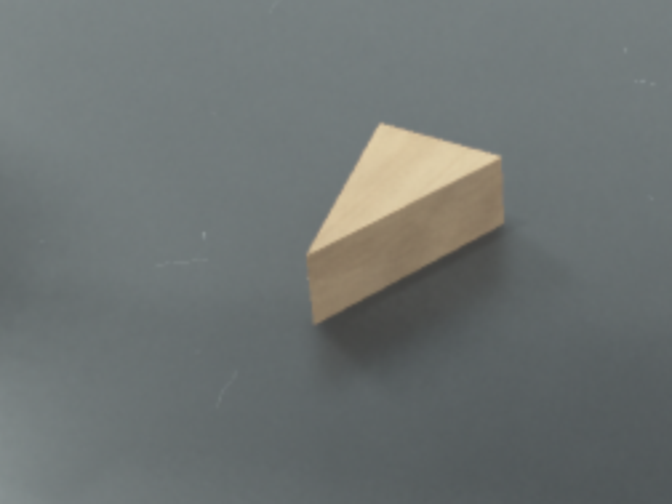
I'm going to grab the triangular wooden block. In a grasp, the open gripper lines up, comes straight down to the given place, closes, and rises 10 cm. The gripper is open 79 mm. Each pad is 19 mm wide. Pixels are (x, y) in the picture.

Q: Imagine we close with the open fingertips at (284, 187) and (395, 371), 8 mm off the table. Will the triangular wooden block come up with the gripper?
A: Yes.
